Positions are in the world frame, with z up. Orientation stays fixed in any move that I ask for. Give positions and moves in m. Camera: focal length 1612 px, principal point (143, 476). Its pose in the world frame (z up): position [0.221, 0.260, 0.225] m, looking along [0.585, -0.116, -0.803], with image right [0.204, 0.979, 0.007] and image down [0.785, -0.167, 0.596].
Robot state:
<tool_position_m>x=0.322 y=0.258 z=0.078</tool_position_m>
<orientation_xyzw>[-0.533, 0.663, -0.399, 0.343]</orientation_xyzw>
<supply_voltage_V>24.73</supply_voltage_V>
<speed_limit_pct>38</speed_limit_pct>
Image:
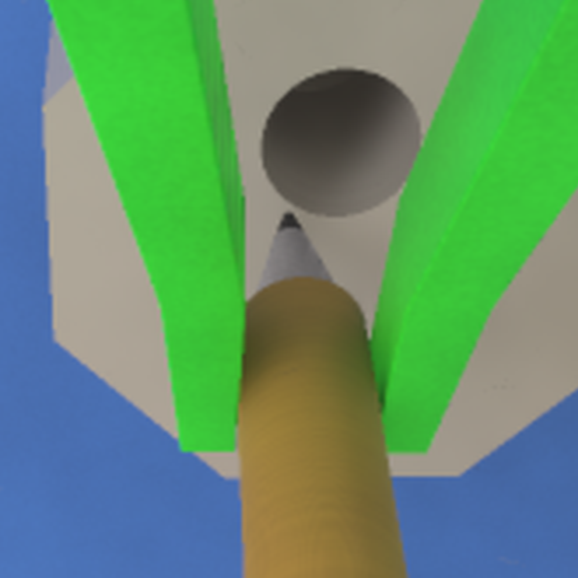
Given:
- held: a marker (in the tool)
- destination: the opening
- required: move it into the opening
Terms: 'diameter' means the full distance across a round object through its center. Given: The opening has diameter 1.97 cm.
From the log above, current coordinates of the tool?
x=0.322 y=0.258 z=0.078
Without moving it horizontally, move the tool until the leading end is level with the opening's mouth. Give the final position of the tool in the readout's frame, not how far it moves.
x=0.322 y=0.258 z=0.077
